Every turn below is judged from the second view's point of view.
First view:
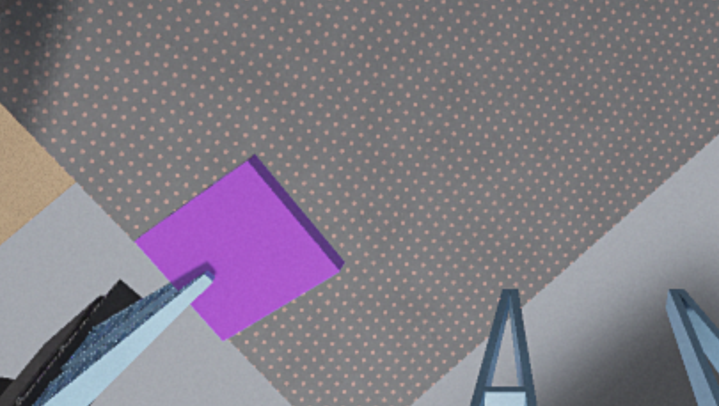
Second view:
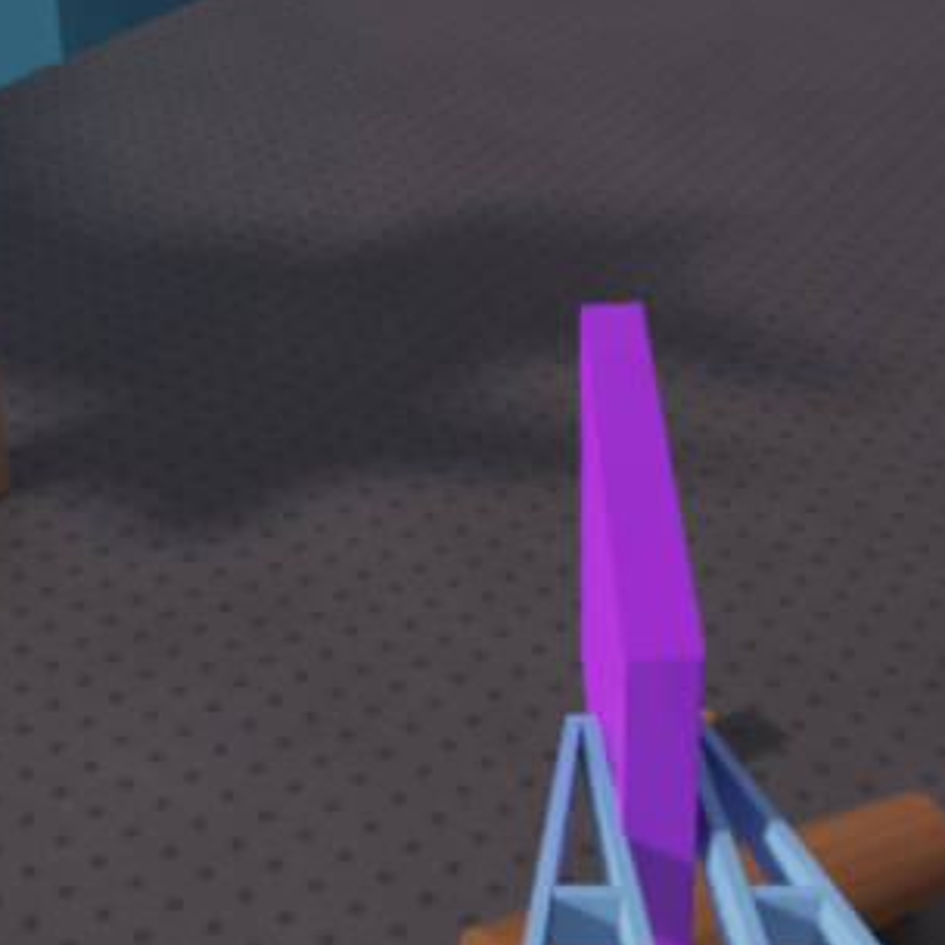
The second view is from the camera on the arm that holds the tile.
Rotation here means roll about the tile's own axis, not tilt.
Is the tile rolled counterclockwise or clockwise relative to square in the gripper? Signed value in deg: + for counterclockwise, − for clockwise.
5
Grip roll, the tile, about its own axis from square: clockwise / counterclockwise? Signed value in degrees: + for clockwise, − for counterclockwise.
-5
